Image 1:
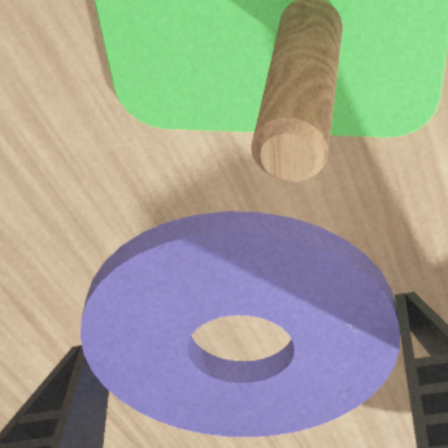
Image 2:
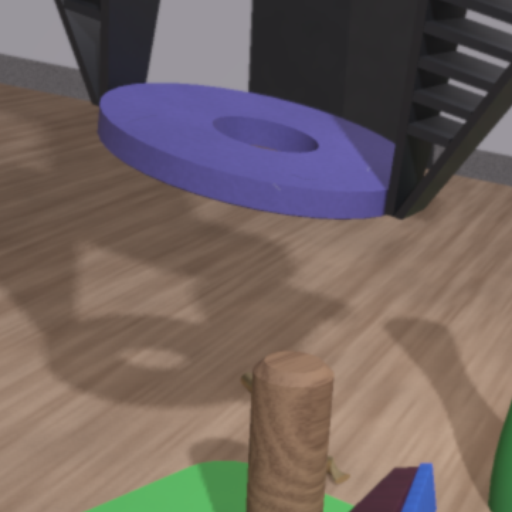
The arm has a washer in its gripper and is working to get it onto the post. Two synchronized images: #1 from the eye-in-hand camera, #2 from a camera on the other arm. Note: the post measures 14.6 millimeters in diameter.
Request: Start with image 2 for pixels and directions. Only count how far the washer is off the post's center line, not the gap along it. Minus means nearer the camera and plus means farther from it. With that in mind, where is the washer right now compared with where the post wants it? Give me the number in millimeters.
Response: -2.7 mm

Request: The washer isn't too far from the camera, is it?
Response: No, it isn't.

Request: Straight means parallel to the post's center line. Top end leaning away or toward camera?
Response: toward

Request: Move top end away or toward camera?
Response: away

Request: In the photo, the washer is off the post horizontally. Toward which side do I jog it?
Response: The right side

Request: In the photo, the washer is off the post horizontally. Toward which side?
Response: The left side

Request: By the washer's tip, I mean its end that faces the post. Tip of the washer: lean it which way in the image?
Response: Right

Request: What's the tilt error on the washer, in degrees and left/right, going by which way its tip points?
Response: 5.6° left

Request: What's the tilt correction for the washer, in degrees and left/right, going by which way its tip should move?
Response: 5.6° right
